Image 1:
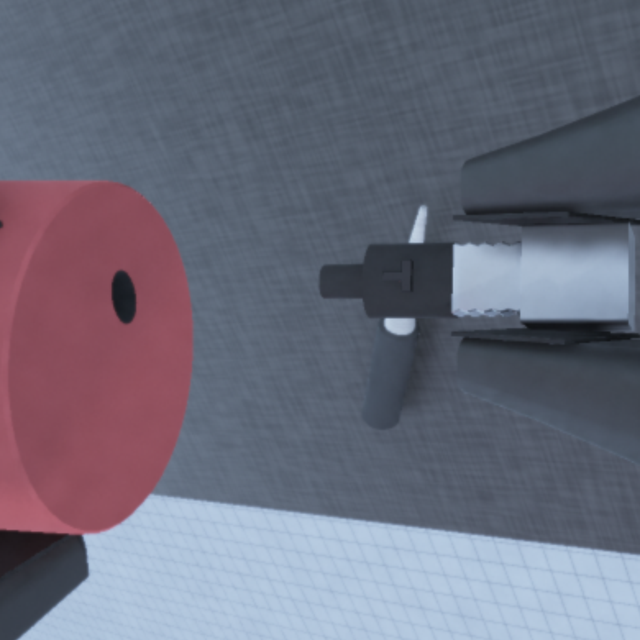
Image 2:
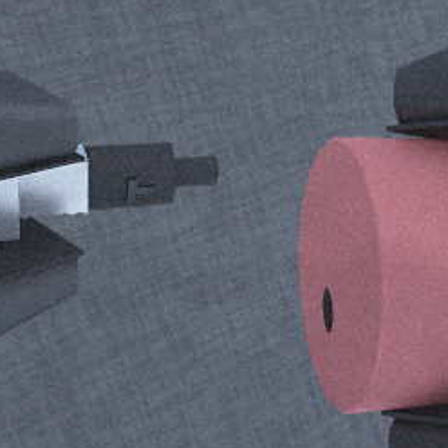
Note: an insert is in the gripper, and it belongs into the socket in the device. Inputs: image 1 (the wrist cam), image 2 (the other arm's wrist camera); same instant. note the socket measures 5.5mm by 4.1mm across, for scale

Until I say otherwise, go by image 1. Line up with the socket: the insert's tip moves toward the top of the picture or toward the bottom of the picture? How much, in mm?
2 mm down
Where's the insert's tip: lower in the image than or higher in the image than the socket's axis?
higher
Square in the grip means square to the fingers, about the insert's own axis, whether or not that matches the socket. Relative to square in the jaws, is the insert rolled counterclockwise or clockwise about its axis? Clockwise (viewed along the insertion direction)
clockwise
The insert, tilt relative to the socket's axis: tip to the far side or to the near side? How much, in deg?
5° to the far side
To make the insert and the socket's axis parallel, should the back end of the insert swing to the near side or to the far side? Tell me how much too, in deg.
5° to the far side
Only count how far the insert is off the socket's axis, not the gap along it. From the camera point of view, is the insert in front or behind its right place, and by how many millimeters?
Behind, 44 mm
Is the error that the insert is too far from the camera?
Yes
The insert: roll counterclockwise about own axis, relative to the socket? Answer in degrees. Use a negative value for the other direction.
-44
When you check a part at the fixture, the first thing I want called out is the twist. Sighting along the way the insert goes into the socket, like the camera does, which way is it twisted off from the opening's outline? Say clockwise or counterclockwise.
clockwise
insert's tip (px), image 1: (323, 281)
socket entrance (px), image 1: (124, 297)
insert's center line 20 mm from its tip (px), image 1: (464, 280)
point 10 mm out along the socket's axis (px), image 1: (226, 299)
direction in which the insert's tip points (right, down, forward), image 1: [-0.97, 0.00, 0.24]
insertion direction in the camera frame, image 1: [-0.99, -0.02, 0.15]
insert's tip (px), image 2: (215, 170)
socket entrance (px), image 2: (327, 310)
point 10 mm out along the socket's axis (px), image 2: (244, 314)
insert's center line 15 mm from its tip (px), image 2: (113, 177)
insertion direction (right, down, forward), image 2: [0.92, -0.04, 0.38]
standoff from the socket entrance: 5 mm
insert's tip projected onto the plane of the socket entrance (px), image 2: (248, 170)
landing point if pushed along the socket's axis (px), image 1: (288, 280)
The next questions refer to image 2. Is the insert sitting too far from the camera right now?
Yes
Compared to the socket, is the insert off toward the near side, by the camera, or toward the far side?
Toward the far side, 39 mm.
